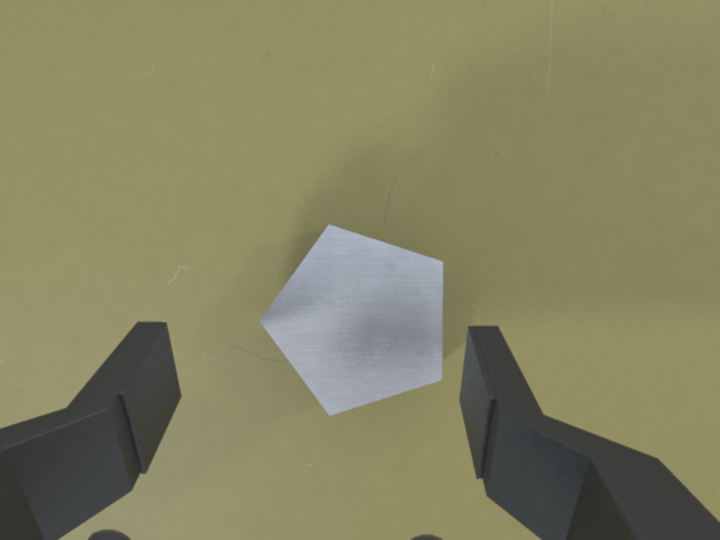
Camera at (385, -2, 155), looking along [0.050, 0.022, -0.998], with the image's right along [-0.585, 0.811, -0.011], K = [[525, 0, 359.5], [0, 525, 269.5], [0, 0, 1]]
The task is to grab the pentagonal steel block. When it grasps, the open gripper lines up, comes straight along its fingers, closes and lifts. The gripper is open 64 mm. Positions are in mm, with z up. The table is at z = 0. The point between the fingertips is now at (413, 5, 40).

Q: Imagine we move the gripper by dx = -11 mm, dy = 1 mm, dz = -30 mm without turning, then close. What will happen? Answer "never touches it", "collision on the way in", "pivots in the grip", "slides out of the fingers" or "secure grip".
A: secure grip

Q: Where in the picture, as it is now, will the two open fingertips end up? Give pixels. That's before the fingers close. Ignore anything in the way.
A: (238, 307) and (469, 310)
